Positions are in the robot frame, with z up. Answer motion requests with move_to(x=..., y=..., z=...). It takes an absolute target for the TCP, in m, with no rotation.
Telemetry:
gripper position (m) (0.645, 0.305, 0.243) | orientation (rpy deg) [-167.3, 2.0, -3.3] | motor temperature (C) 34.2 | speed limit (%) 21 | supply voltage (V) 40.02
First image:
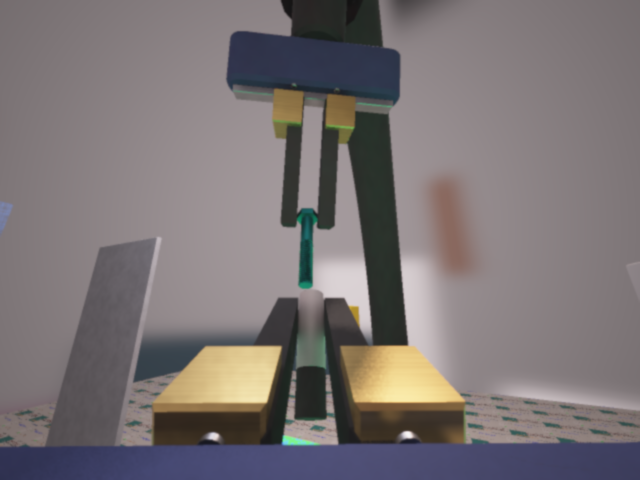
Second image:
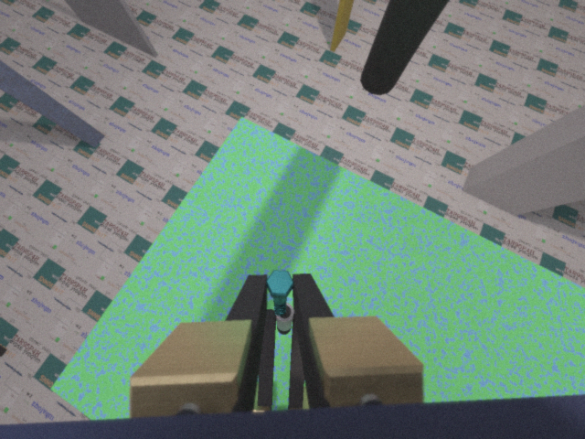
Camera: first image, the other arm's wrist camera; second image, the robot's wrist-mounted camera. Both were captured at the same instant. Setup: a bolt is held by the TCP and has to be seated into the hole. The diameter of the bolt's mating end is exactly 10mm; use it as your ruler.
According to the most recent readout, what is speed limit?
21%
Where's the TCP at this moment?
(0.645, 0.305, 0.243)
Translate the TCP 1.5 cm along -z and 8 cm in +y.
move_to(x=0.645, y=0.385, z=0.228)
